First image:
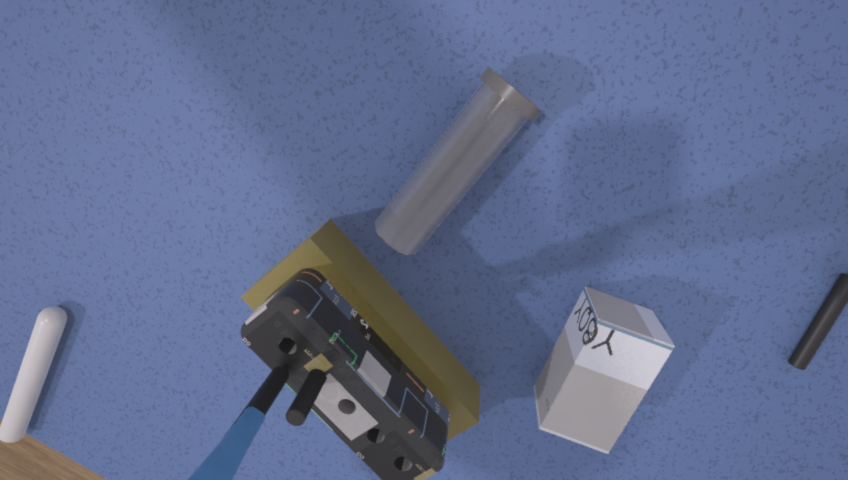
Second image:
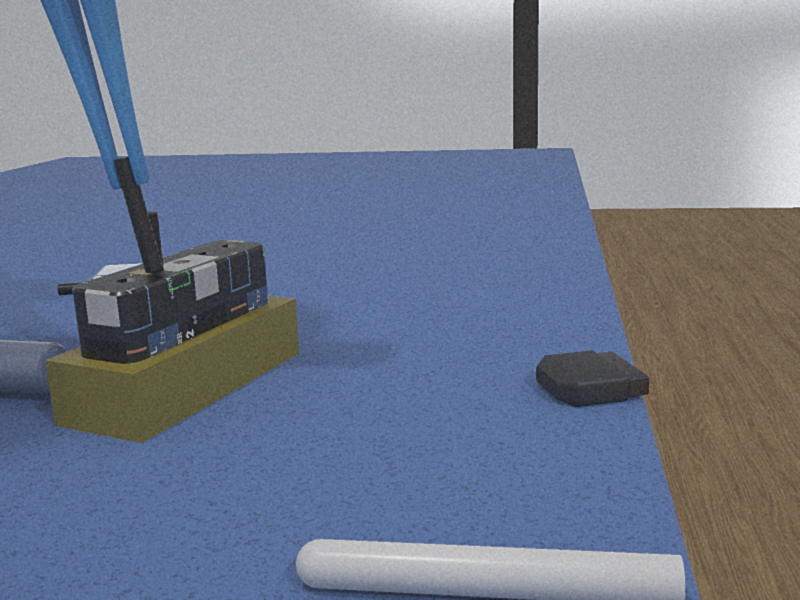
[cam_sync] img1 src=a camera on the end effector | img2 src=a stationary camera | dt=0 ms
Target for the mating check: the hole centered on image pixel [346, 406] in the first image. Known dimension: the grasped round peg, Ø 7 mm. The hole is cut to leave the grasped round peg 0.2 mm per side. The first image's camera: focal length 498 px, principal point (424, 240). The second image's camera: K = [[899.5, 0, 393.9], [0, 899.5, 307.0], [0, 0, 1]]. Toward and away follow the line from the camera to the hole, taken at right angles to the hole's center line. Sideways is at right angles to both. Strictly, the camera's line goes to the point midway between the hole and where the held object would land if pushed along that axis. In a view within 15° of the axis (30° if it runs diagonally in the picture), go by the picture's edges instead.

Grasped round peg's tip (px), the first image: (280, 374)
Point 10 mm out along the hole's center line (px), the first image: (339, 424)
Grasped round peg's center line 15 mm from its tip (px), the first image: (266, 394)
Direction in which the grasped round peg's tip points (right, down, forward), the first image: [0.03, -0.20, 0.98]
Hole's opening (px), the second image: (181, 261)
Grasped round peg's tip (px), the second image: (154, 270)
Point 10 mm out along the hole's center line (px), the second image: (179, 238)
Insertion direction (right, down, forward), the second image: [0.04, 0.96, 0.27]
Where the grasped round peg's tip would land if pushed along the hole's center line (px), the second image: (155, 278)
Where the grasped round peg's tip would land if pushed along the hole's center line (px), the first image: (283, 369)
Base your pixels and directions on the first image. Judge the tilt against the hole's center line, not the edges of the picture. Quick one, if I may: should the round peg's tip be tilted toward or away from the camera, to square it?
Toward
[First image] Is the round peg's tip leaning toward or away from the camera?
It's leaning away from the camera.
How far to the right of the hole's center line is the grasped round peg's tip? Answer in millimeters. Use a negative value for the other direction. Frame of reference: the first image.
-28.4
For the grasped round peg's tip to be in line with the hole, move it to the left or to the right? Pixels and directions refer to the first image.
Right
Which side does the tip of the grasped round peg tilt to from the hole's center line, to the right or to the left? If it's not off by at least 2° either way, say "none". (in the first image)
none
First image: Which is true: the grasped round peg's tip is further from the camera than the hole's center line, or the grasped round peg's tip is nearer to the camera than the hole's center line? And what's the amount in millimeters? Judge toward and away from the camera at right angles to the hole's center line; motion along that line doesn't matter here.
2.0 mm nearer
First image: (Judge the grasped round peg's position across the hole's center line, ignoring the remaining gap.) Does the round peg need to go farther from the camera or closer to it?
Farther from the camera, by 2.0 mm.
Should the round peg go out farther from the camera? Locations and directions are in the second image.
Yes
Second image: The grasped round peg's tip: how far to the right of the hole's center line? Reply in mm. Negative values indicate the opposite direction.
-11.1
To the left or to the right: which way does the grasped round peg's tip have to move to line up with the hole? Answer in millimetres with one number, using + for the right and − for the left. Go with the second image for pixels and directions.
11.1
